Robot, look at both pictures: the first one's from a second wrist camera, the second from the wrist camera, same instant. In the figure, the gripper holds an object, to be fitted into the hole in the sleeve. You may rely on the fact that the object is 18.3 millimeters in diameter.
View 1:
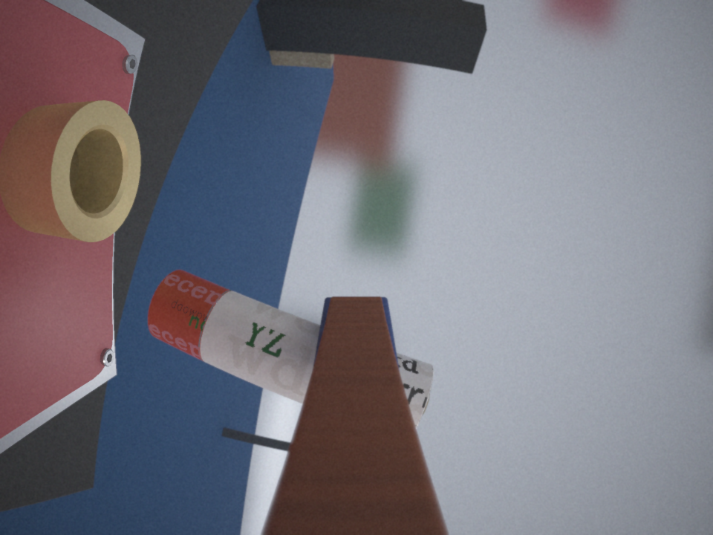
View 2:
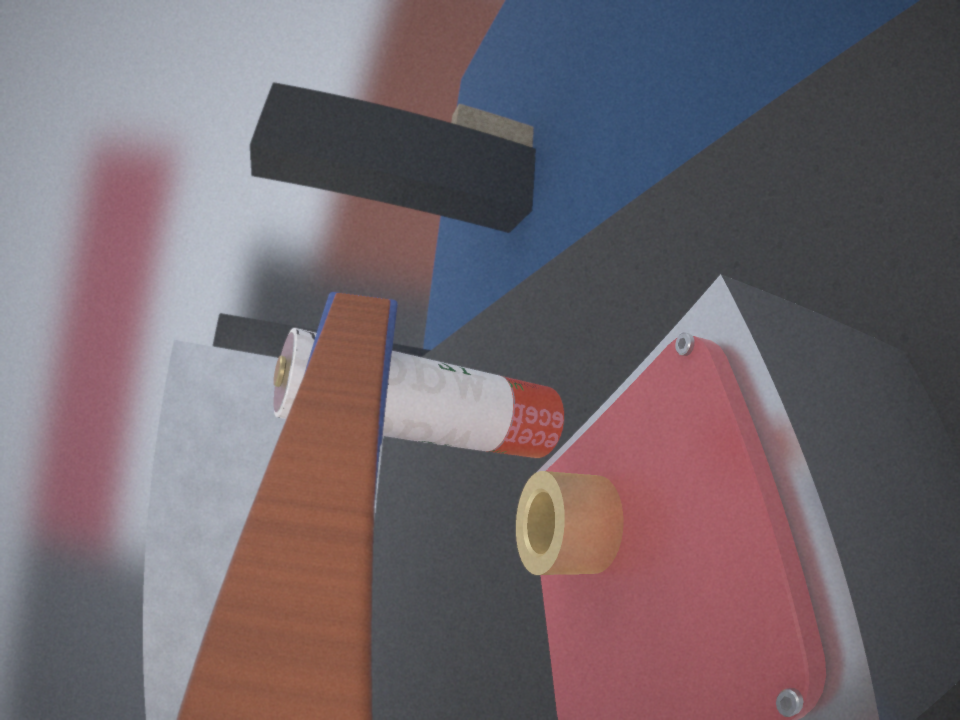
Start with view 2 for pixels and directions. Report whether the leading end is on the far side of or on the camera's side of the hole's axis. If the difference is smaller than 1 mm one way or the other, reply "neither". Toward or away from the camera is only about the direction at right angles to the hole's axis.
camera's side
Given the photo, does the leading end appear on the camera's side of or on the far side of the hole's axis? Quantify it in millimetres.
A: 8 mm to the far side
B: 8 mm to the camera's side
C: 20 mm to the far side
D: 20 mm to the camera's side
D
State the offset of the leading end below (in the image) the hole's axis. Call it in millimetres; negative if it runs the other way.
-28
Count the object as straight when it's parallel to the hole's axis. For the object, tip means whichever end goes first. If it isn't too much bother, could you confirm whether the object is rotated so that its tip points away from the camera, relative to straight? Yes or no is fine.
Yes
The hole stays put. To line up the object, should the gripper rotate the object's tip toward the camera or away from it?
Rotate the tip 11° toward the camera.
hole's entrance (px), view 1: x=101, y=171
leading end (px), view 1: x=168, y=303
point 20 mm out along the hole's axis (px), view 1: x=175, y=176
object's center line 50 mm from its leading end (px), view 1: x=357, y=381
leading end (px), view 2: x=541, y=422
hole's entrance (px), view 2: x=538, y=522
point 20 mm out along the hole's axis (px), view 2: x=474, y=519
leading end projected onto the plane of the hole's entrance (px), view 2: x=582, y=427
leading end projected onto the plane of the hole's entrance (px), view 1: x=130, y=295
